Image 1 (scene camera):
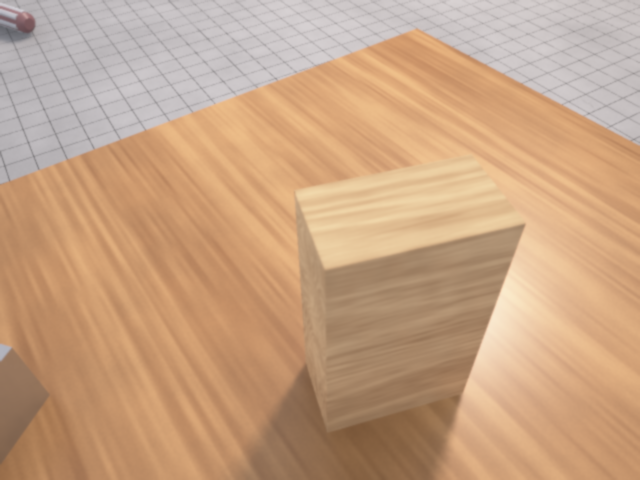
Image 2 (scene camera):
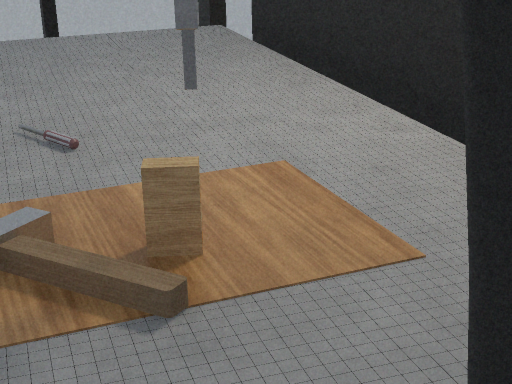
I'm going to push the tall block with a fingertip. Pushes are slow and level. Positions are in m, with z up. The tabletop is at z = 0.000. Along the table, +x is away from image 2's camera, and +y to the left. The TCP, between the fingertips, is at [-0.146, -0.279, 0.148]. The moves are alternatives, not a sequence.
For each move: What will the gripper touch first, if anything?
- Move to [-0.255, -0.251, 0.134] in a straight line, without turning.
Nothing
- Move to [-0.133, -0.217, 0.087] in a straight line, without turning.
Nothing
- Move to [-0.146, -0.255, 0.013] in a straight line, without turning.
The tall block
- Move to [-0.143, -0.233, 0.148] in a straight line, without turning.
Nothing
